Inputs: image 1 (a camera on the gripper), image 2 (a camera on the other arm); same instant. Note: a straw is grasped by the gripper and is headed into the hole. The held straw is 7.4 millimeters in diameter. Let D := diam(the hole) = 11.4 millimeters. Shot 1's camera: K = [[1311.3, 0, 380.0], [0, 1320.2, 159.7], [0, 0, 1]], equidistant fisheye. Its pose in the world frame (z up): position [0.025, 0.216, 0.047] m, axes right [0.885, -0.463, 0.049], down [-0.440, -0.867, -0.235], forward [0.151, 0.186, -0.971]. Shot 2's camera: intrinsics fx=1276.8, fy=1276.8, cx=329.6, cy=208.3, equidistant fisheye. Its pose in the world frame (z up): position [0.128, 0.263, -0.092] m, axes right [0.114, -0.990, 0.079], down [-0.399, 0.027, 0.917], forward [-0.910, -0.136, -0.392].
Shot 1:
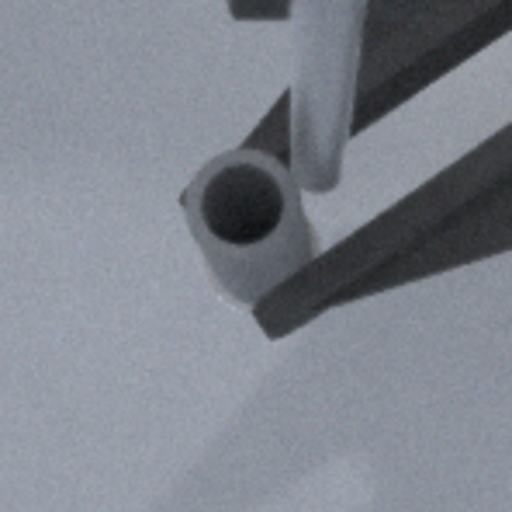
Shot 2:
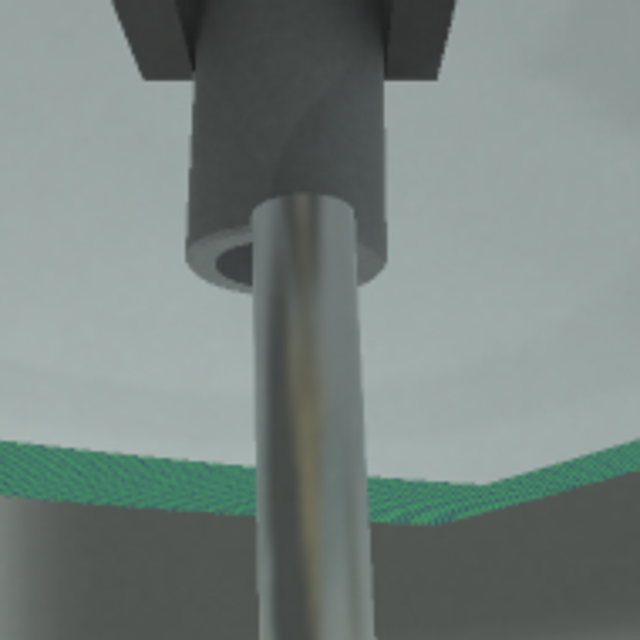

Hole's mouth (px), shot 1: (242, 204)
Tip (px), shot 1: (317, 167)
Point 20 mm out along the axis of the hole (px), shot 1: (225, 160)
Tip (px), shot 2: (302, 216)
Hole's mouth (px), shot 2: (286, 266)
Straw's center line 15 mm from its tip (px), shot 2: (309, 418)
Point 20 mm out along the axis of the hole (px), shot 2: (283, 514)
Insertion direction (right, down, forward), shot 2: [0.00, -0.92, 0.39]
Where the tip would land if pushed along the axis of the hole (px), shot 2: (303, 211)
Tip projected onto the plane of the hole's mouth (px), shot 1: (317, 168)

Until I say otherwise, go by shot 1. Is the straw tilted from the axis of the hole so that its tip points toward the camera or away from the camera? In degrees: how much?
1.2° away

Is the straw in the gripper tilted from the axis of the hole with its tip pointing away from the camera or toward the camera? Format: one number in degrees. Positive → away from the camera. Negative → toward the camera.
+1.2

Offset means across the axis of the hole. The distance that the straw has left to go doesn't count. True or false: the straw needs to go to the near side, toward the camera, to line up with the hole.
True

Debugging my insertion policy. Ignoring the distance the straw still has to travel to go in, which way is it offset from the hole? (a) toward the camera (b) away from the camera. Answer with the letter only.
b

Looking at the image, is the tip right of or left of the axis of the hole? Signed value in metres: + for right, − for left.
+0.011

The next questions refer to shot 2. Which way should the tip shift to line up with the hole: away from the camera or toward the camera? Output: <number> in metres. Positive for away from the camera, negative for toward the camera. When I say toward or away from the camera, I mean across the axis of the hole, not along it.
+0.011

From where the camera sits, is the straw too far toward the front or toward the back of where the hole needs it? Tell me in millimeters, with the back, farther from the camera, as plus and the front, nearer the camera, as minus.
-11 mm

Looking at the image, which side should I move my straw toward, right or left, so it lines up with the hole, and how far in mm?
Left, 1 mm

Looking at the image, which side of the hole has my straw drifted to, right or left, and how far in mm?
Right, 1 mm
